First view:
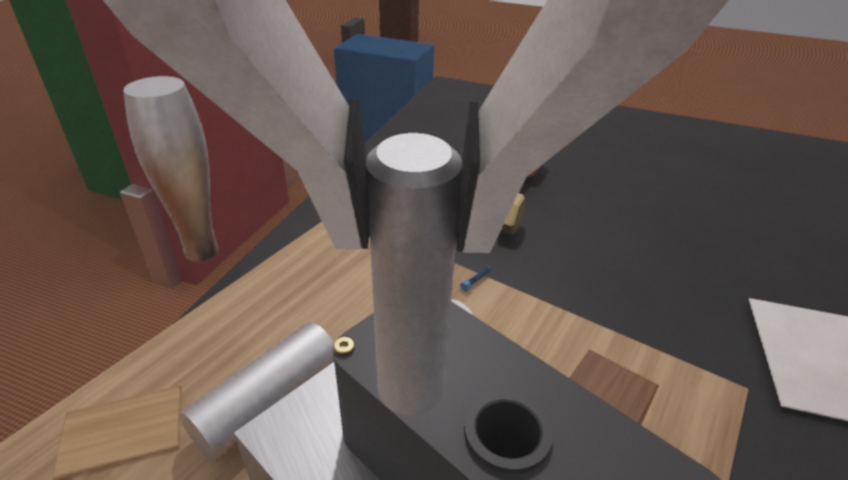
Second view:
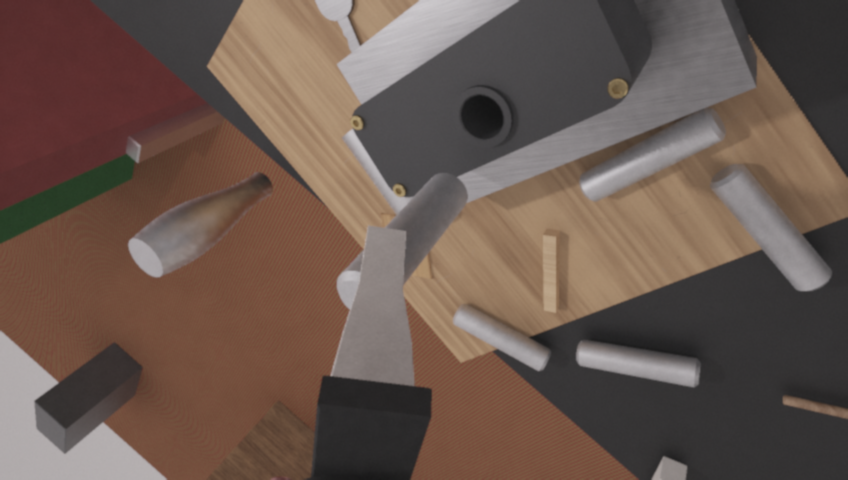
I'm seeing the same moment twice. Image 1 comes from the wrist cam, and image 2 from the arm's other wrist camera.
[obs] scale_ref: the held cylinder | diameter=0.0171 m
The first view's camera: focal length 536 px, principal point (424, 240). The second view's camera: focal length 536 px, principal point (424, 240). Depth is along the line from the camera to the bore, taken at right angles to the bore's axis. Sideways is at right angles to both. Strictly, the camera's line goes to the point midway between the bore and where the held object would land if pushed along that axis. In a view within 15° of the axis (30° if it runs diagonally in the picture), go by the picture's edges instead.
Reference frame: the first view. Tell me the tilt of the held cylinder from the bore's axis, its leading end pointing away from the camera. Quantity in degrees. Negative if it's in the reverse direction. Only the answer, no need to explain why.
2
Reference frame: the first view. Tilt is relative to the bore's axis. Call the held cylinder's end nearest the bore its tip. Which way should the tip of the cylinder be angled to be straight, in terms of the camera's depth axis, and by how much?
Toward the camera, 2°
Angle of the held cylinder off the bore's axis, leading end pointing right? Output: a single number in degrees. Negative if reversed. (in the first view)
0
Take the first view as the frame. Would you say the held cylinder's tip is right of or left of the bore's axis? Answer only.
Left
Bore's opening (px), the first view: (508, 427)
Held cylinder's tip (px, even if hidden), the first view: (411, 390)
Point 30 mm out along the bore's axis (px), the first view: (523, 354)
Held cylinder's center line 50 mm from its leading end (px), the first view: (413, 242)
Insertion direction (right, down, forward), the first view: [-0.02, 0.80, 0.60]
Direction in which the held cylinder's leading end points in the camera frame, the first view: [-0.02, 0.77, 0.64]
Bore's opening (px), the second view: (481, 118)
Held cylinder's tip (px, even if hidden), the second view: (449, 190)
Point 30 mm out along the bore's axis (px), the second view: (447, 148)
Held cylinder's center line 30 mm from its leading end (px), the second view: (416, 228)
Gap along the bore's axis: 14 mm
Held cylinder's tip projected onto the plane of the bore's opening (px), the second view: (463, 175)
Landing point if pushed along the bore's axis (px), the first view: (410, 422)
